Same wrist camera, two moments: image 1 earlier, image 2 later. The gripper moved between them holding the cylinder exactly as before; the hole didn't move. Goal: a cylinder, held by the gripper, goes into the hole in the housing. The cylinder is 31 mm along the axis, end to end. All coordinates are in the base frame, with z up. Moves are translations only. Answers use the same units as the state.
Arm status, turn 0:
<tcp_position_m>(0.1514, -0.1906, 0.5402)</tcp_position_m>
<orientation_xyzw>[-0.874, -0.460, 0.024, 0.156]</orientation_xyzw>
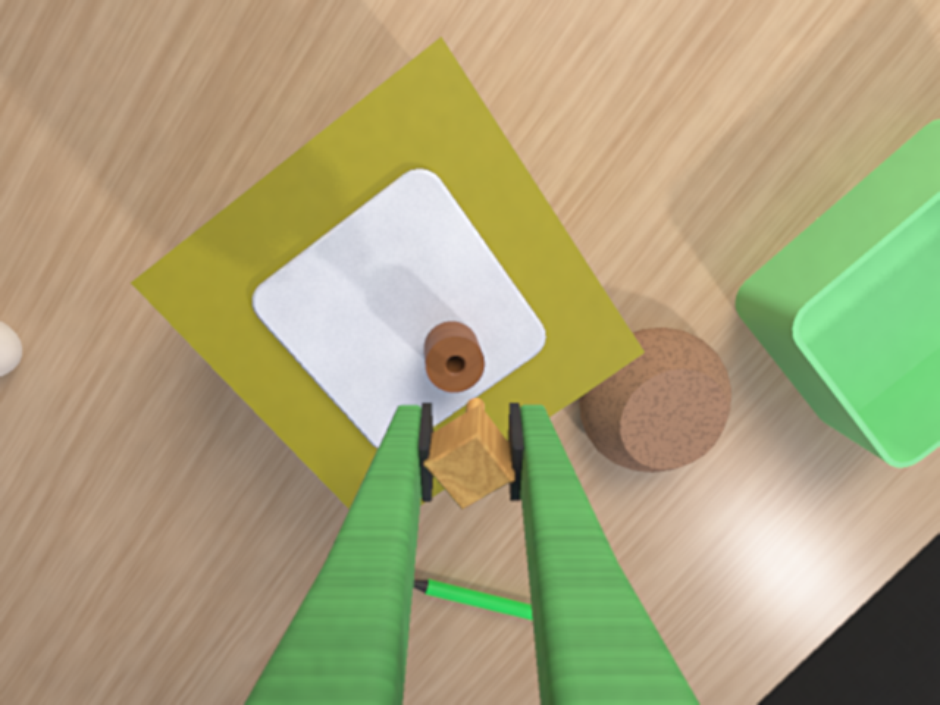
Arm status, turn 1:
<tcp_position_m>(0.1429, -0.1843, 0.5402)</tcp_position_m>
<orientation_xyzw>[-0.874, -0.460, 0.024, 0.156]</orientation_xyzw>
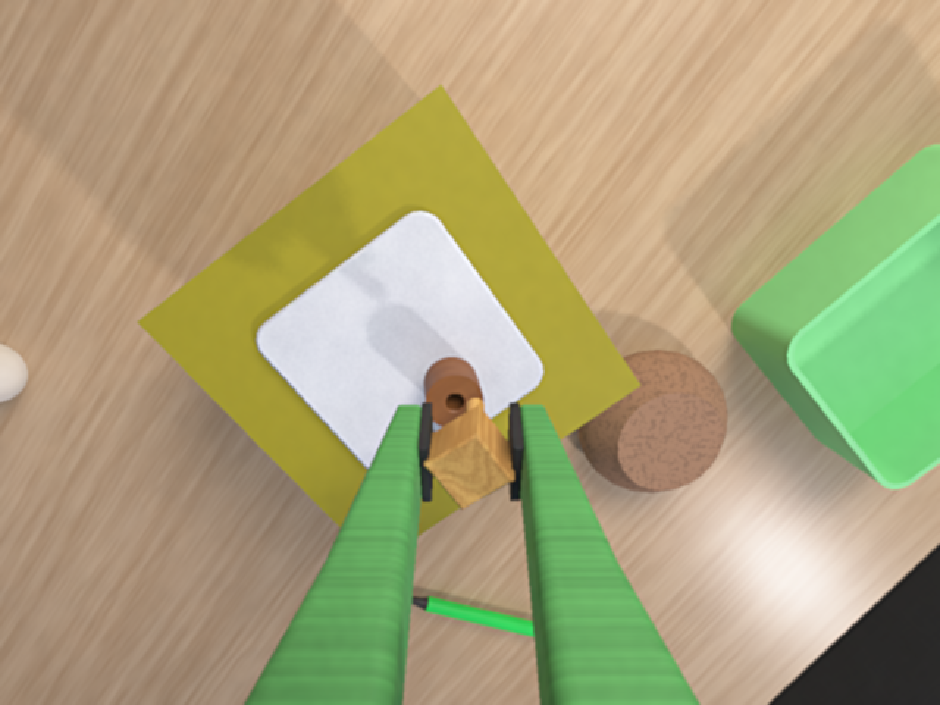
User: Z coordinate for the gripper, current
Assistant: 0.5402 m
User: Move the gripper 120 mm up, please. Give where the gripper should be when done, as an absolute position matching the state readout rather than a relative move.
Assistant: (0.1429, -0.1843, 0.6602)
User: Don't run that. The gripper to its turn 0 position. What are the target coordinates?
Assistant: (0.1514, -0.1906, 0.5402)
